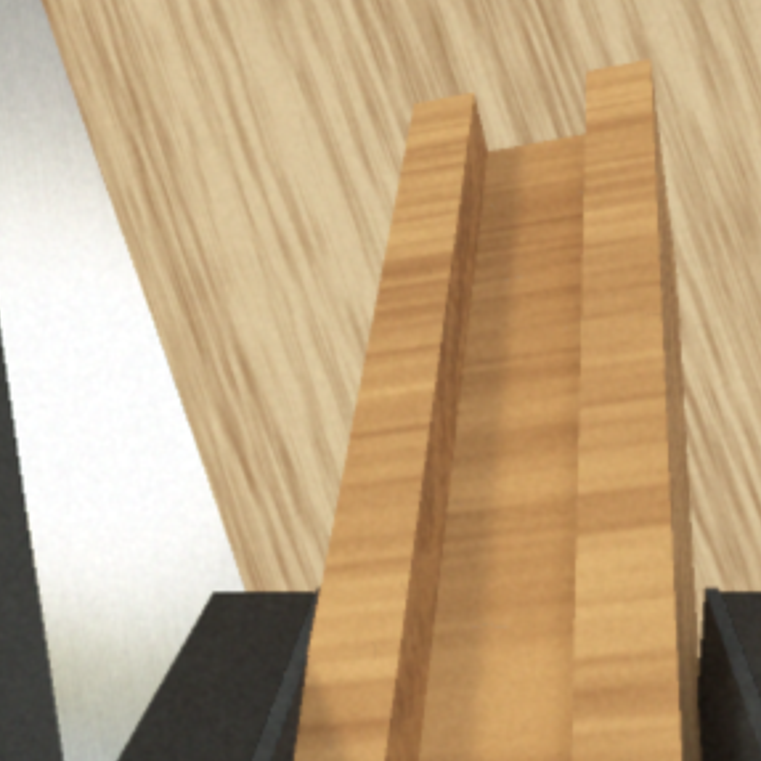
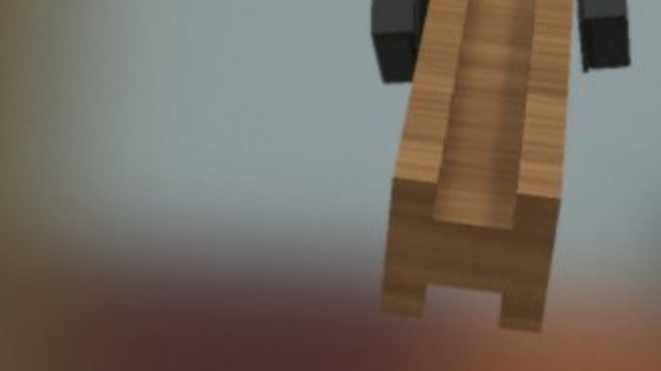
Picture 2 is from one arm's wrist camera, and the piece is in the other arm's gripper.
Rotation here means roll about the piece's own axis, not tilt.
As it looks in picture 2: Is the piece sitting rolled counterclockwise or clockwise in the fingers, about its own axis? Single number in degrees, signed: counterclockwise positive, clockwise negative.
-12
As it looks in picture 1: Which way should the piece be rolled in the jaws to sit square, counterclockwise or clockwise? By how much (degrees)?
12 degrees clockwise
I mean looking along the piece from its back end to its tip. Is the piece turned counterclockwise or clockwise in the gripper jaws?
counterclockwise
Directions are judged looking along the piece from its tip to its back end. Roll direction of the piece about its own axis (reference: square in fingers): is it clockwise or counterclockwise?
clockwise
